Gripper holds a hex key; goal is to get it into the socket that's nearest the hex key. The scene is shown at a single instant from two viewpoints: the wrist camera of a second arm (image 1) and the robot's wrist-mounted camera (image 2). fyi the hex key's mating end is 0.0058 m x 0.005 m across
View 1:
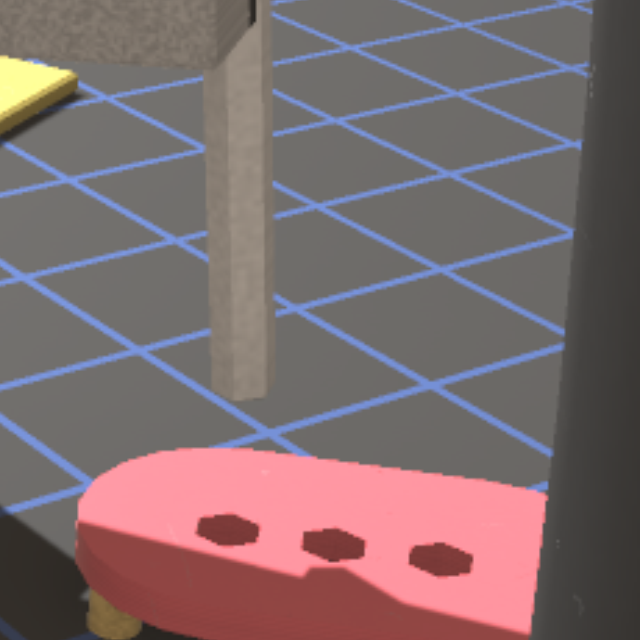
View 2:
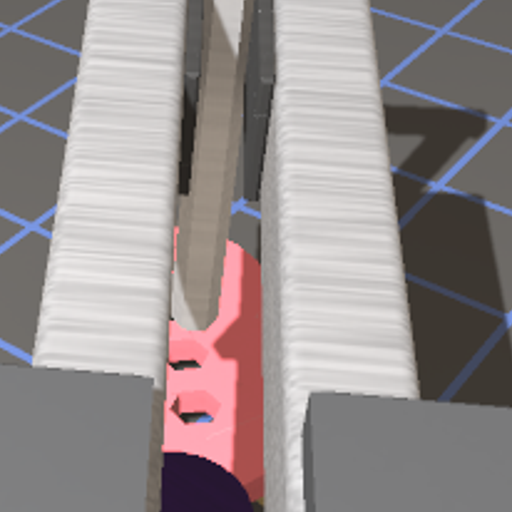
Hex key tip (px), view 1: [243, 389]
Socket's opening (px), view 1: [227, 530]
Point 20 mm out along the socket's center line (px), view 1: [250, 334]
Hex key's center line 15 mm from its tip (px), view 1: [240, 236]
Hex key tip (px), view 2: [193, 317]
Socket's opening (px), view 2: [195, 406]
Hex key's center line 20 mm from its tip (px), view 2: [207, 191]
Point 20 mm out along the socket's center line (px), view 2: [194, 281]
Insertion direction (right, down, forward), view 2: [0.04, 0.86, 0.52]
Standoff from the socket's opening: 14.6 mm
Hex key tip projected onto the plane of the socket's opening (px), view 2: [194, 407]
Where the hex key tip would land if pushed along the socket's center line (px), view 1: [227, 529]

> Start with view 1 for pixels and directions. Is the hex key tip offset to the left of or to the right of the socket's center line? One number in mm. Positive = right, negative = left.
0.0

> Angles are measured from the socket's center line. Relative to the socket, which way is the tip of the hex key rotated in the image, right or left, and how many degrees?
Right, 7 degrees

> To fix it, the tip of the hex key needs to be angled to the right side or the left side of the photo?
It needs to be angled to the left side.

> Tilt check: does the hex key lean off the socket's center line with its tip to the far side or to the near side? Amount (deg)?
Far side, 4°

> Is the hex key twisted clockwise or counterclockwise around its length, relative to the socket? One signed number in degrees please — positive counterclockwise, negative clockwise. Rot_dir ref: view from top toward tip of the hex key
-10
